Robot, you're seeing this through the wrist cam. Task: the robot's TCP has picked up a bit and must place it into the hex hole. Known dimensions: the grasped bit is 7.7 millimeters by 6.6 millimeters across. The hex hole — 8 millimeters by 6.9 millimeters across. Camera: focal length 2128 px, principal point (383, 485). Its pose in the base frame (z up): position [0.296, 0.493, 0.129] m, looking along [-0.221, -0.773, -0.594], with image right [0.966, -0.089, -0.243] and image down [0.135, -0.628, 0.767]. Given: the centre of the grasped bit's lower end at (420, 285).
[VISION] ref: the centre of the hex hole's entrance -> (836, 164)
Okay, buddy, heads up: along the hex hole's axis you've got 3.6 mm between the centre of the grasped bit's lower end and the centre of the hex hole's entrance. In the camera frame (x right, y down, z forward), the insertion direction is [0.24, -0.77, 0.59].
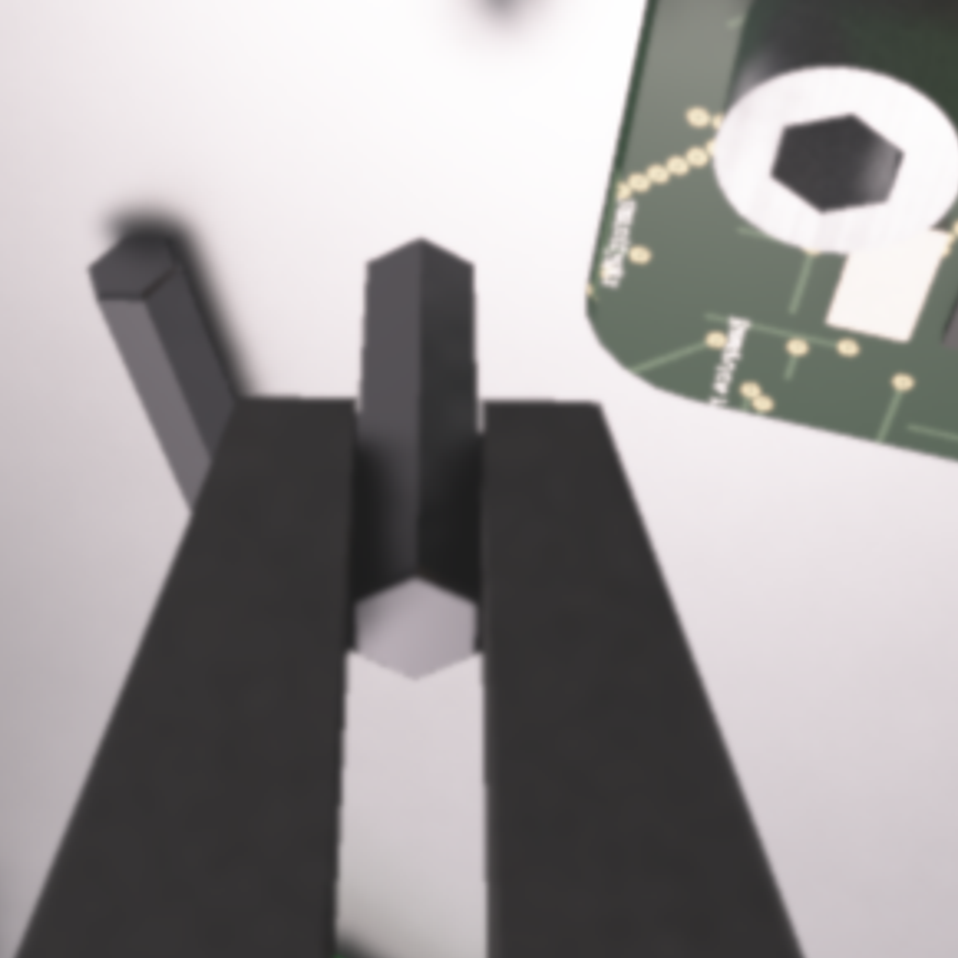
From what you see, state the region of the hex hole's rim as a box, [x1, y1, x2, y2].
[769, 113, 904, 213]
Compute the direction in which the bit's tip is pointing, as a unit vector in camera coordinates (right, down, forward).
[0.02, -0.62, 0.78]
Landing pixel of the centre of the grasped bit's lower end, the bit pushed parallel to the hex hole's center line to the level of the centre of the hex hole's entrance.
(433, 244)
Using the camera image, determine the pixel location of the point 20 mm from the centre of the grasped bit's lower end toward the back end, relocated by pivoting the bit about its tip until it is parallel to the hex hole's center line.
(335, 542)
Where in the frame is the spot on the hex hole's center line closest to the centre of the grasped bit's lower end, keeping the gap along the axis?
(828, 208)
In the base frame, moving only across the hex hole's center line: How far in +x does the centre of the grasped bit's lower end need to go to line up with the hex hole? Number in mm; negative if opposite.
23.8
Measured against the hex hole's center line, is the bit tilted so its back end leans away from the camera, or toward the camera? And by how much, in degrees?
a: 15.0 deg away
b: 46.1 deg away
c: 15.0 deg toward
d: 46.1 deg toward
c
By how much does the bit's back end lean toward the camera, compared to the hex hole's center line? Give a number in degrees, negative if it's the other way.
15.0
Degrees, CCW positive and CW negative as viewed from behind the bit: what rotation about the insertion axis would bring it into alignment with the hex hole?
-5.4°
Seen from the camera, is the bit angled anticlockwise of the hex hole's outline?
Yes
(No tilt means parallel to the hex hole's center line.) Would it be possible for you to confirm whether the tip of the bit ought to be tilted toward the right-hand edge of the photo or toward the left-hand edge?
It ought to be tilted toward the right-hand edge.
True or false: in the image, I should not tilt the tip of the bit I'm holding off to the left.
True
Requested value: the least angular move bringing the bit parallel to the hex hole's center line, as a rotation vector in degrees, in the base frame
[13, -14, 0]
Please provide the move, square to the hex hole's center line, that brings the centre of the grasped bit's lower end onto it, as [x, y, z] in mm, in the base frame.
[23.8, 9.8, 0.0]
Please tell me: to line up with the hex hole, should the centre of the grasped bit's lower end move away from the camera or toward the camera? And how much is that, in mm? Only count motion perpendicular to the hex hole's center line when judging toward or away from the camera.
toward, 14.0 mm
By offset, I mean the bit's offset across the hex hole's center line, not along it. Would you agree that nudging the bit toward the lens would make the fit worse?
No
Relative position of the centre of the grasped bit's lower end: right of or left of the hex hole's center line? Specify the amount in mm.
left, 21.6 mm
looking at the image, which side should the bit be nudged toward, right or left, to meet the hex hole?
right
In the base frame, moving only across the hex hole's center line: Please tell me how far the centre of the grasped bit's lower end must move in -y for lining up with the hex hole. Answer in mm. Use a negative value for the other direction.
-9.8
